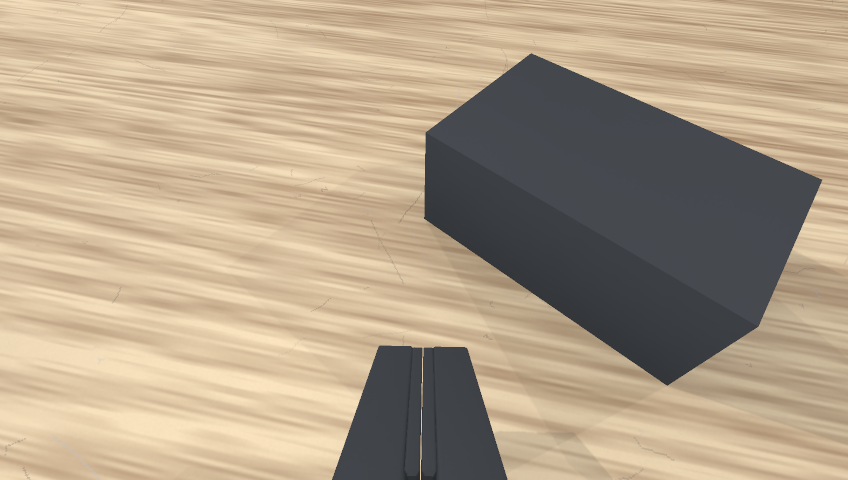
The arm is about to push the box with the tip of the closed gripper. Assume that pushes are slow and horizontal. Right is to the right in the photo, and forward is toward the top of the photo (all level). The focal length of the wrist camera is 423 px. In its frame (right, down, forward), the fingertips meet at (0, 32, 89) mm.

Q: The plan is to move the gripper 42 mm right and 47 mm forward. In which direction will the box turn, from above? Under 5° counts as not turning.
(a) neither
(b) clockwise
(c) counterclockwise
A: a

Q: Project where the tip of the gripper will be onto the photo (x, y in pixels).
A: (572, 219)
